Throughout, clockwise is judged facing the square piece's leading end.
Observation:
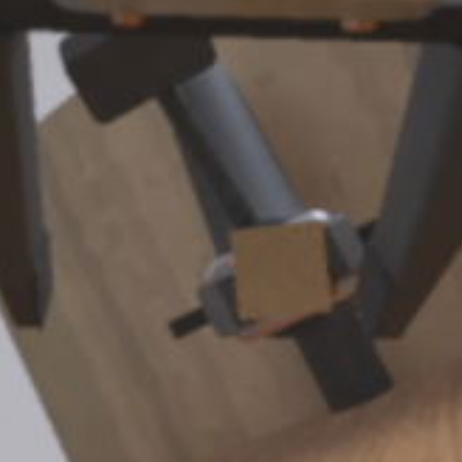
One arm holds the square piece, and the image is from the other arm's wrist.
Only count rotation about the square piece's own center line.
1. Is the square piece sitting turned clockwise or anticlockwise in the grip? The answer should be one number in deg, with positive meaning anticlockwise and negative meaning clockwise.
-20
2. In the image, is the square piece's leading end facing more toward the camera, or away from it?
Toward
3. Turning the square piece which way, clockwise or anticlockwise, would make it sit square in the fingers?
Anticlockwise
